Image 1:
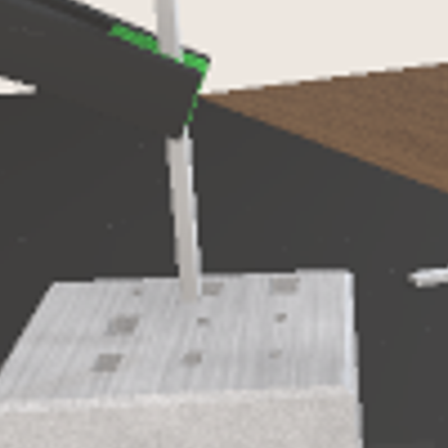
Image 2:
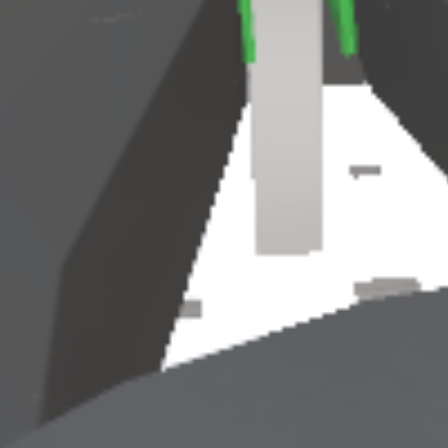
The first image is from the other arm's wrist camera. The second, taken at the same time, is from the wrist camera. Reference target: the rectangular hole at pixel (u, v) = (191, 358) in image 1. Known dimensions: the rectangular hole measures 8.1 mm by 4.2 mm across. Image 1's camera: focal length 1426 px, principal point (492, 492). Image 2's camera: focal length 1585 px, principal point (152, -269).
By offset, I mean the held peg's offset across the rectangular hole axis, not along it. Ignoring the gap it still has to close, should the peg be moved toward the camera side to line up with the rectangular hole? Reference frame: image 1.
Yes

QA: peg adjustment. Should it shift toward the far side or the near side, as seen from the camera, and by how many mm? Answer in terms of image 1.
Near side, 11.6 mm

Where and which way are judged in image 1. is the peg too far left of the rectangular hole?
no

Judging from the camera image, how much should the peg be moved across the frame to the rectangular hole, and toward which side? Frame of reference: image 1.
1.5 mm toward the left

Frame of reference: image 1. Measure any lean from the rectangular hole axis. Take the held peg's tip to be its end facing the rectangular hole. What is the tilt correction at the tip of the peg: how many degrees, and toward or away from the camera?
1.9° toward the camera

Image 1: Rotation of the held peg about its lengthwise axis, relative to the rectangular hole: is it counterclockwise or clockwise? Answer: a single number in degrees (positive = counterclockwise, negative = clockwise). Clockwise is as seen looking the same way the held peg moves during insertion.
0.0

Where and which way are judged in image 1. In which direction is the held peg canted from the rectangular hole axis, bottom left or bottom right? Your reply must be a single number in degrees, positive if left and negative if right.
1.6

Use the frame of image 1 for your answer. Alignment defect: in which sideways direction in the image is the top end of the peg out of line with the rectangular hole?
Right

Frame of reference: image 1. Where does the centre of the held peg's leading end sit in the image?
(191, 298)

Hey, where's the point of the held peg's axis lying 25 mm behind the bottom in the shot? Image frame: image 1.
(182, 190)

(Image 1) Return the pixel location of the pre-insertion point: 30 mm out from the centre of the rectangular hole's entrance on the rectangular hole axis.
(176, 227)

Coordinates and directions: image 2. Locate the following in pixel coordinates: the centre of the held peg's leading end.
(288, 245)

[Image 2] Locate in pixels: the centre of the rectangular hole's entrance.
(388, 292)

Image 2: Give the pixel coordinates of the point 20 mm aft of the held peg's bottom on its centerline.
(285, 123)

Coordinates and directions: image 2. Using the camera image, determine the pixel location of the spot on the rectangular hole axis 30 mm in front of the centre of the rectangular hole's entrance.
(386, 121)

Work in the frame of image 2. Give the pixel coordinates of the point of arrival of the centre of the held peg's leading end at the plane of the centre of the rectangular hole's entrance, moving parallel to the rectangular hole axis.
(291, 300)

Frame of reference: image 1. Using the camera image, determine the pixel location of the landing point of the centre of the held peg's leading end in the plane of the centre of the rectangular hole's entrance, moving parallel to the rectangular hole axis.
(196, 340)

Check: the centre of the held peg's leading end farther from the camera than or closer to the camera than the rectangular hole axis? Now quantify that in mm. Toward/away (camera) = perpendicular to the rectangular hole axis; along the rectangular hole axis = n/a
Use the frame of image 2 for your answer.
1.2 mm closer

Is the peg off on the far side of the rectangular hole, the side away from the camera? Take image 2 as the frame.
No

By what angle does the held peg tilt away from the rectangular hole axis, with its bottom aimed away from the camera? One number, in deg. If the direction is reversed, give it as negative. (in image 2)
-2.0

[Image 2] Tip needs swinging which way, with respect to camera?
Away from the camera.
